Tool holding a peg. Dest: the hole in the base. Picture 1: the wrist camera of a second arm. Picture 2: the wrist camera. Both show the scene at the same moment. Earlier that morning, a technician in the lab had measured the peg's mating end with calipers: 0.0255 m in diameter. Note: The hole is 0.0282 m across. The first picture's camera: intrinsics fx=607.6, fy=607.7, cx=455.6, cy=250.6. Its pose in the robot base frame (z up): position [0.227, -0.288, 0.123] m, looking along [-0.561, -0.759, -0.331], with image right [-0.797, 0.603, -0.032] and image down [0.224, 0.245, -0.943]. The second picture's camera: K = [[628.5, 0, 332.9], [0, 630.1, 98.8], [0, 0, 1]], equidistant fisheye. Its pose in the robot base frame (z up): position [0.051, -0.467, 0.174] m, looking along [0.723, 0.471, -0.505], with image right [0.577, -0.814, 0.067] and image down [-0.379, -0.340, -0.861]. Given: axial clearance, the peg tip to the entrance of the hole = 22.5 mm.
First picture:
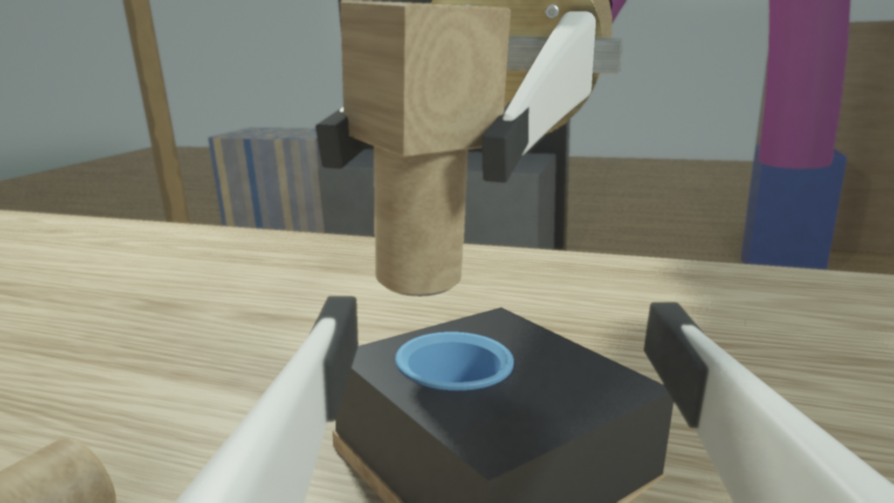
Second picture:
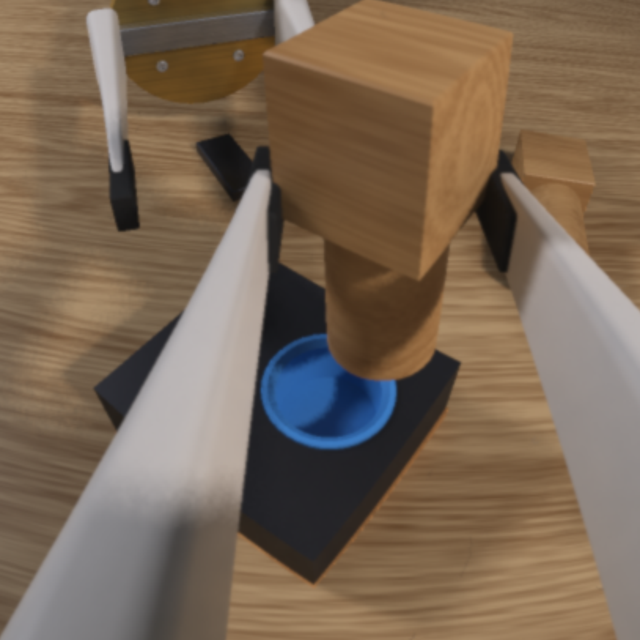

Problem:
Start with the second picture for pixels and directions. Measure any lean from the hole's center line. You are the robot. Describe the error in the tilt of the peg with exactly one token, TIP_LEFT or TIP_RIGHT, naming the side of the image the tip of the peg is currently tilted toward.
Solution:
TIP_RIGHT
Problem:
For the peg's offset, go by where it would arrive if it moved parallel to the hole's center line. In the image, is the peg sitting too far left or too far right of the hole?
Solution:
Right
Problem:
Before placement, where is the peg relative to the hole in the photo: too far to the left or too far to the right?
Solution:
It's too far to the right.
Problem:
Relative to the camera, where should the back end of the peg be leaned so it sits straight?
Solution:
Toward the camera
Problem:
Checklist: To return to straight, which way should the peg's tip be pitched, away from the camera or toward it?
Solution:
The tip should be pitched 5° away from the camera.
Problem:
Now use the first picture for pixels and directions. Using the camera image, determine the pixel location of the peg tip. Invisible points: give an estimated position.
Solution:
(418, 280)
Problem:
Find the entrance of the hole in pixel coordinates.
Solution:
(454, 356)
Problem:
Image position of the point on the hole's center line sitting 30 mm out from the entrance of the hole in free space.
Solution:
(457, 261)
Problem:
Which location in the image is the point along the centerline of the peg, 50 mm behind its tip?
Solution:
(421, 109)
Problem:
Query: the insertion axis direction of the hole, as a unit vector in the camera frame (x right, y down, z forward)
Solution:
[-0.03, 0.96, 0.29]
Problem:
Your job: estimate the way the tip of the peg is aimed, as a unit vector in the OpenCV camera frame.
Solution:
[-0.04, 0.93, 0.38]
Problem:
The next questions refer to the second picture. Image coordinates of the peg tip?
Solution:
(381, 341)
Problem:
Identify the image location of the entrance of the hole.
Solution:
(328, 387)
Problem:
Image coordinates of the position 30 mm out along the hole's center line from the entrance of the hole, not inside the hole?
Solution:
(331, 322)
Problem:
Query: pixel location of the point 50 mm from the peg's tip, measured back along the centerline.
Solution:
(389, 169)
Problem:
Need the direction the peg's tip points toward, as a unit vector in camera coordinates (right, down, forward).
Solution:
[0.02, 0.87, 0.48]
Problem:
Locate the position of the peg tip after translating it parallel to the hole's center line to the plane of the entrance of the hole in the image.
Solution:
(374, 388)
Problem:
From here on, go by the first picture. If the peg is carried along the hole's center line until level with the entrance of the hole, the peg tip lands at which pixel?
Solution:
(417, 349)
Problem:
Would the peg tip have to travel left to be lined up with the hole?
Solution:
No
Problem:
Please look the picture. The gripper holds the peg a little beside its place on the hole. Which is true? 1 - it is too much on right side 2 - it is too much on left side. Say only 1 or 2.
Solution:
2
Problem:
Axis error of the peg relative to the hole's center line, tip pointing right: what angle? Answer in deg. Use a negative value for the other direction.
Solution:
-1
